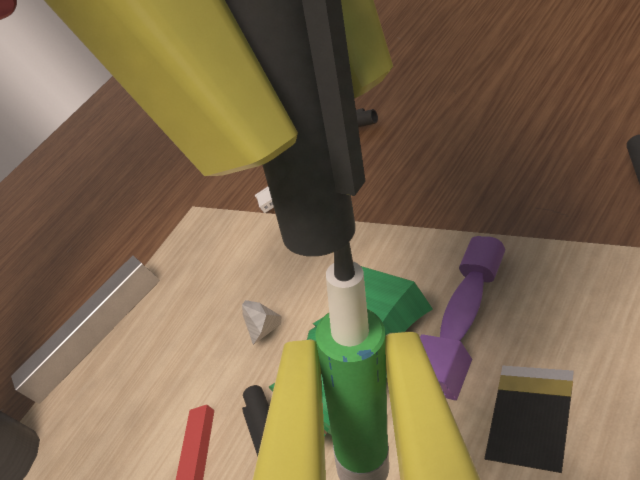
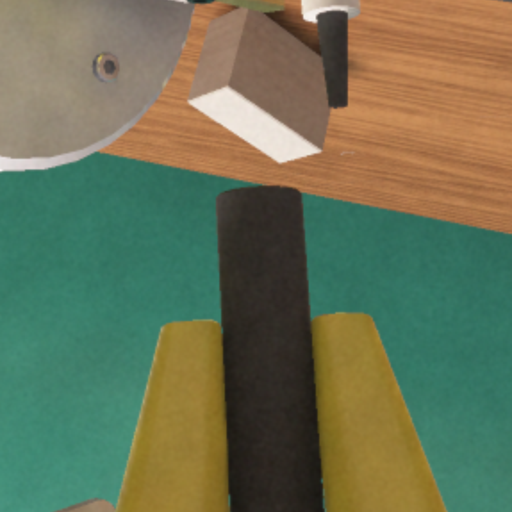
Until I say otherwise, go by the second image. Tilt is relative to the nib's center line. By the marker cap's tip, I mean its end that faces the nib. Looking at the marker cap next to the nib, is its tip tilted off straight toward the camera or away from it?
Its tip is tilted off away from the camera.

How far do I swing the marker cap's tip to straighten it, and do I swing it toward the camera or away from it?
5°, toward the camera

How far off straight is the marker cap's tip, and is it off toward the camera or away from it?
5°, away from the camera

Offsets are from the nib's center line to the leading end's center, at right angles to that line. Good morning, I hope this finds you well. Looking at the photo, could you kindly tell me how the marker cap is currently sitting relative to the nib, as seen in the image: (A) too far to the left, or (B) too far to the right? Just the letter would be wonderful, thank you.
A

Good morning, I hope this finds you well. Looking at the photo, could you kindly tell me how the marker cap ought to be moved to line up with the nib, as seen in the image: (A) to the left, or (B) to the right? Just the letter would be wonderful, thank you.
B

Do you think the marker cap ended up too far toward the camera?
No

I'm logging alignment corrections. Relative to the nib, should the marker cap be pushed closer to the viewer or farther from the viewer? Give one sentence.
It should be pushed closer to the viewer.
